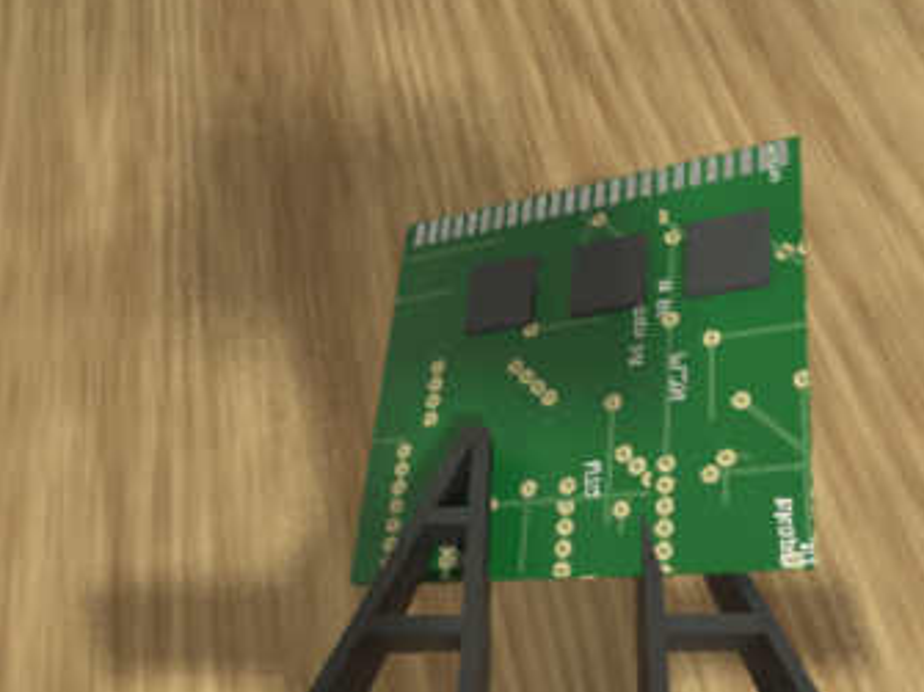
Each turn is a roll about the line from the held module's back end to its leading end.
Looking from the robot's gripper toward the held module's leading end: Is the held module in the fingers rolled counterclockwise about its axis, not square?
Yes
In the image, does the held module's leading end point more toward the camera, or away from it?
Away
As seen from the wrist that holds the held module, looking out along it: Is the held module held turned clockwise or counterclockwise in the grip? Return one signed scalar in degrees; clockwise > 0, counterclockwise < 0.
-23
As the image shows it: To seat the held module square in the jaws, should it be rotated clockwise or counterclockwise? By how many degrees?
23° clockwise
